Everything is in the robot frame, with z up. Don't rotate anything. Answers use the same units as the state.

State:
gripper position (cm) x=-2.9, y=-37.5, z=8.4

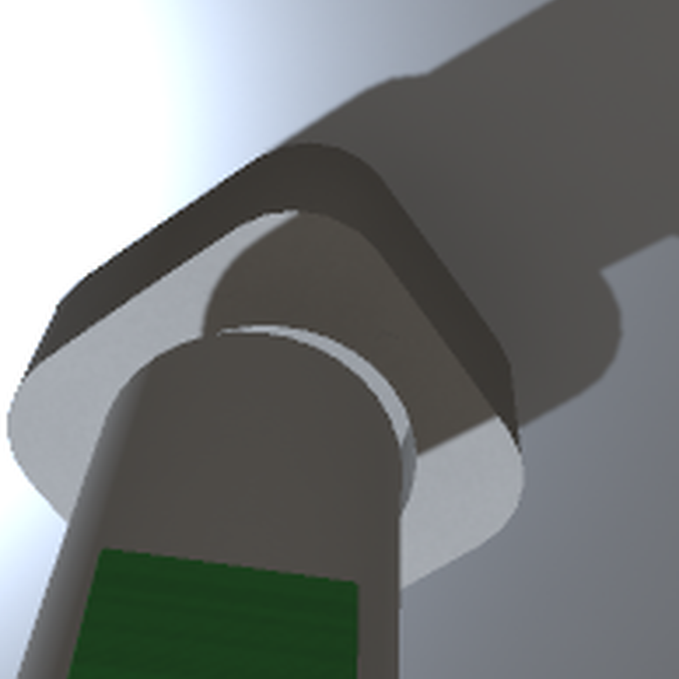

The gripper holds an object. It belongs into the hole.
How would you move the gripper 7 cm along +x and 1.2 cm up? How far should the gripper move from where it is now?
x=7.0, y=0.0, z=1.2
